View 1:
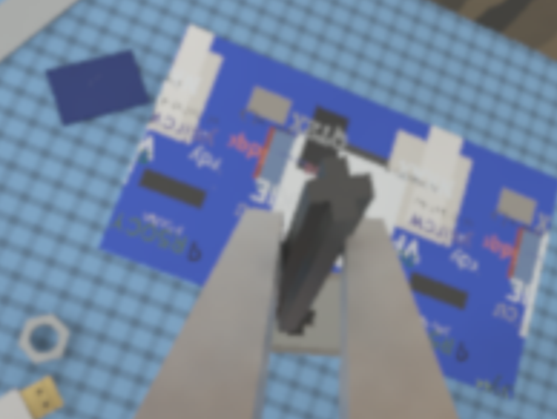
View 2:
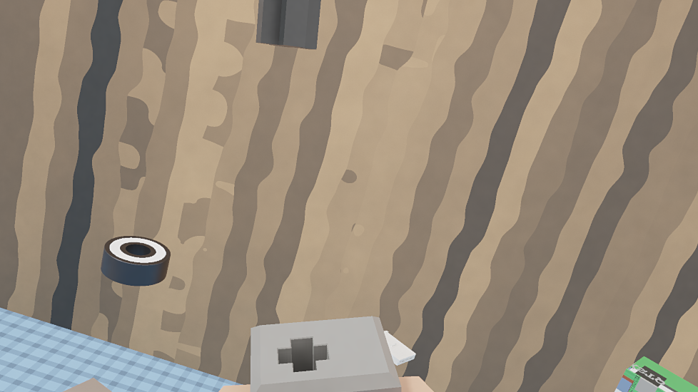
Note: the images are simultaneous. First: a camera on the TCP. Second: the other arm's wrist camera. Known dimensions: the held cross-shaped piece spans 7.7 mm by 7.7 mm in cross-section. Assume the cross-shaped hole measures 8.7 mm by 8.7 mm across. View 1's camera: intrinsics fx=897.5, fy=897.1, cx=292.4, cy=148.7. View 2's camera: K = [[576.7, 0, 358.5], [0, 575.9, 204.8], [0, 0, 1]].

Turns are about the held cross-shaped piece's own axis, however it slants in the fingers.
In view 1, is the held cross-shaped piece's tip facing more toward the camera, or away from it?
Away
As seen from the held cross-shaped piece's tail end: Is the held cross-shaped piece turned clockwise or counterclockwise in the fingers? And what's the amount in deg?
Counterclockwise, 13 degrees
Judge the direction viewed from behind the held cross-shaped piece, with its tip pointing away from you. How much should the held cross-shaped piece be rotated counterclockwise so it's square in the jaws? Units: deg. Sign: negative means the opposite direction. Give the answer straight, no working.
-13
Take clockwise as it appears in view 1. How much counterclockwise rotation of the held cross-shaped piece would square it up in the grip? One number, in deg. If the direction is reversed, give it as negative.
-13
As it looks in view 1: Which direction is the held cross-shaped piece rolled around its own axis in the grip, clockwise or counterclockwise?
Counterclockwise
